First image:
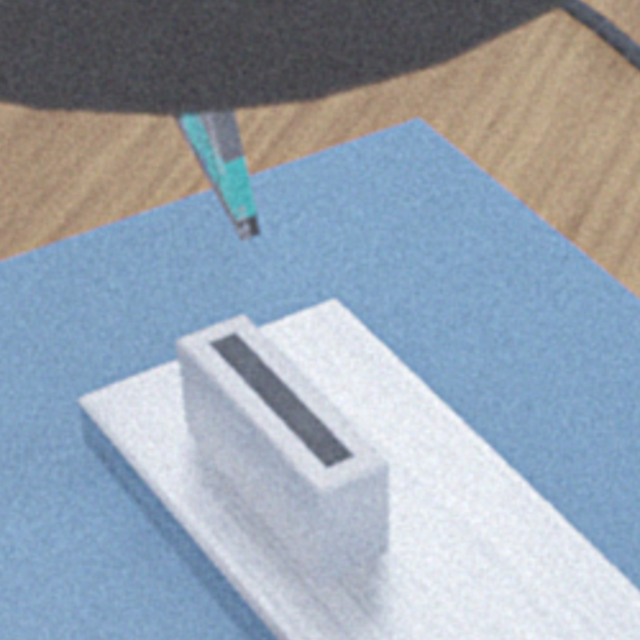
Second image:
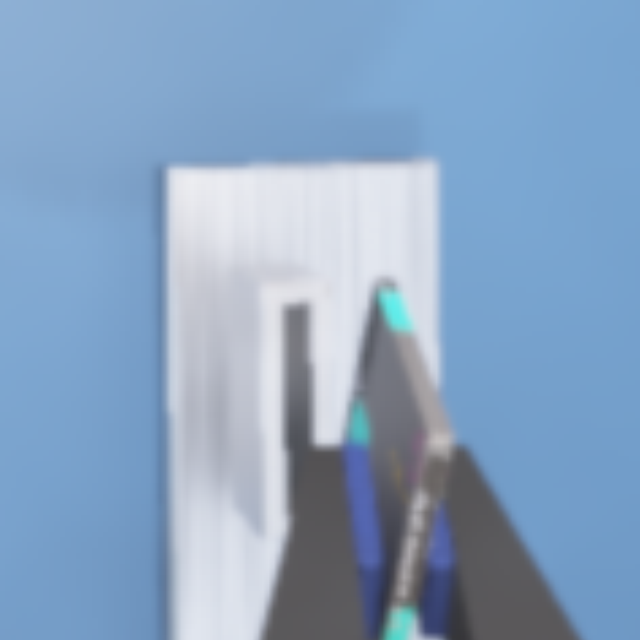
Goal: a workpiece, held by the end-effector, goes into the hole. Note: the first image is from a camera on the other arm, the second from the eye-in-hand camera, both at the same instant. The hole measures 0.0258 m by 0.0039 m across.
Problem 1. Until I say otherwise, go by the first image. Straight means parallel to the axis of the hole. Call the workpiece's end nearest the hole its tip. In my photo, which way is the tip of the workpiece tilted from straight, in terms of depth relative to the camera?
Away from the camera

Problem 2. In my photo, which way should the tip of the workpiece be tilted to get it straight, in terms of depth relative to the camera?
Toward the camera

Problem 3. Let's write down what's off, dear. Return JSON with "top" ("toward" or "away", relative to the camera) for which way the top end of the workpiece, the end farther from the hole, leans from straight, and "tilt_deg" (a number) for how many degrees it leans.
{"top": "toward", "tilt_deg": 18}

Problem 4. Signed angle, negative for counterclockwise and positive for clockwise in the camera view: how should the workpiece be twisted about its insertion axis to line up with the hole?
-8°

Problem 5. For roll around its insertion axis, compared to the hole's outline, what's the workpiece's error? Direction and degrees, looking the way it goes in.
Clockwise 8°

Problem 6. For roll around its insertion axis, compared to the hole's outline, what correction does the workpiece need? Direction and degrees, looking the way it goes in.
Counterclockwise 8°

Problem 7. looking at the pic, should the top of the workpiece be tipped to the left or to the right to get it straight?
right

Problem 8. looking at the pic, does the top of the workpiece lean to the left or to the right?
left

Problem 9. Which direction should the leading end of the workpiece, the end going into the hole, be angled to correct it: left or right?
left

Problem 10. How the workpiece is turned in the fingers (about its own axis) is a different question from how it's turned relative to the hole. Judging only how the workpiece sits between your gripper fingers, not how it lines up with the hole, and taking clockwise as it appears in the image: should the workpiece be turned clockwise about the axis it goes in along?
No

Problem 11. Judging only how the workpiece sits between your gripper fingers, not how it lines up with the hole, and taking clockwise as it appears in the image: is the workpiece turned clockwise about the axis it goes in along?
Yes

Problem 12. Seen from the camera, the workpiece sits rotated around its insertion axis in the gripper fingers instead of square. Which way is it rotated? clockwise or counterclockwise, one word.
clockwise

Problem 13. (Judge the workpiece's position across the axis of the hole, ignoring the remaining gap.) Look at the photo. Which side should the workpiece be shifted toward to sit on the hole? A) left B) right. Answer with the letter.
B

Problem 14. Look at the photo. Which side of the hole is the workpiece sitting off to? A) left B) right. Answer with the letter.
A

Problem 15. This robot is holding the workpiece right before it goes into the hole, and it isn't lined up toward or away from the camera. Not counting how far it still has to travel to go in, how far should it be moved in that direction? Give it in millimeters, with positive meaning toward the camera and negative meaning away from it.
+7.2 mm

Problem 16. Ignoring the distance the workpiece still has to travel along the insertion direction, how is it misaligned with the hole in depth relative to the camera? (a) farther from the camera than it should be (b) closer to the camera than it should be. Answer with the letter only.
a
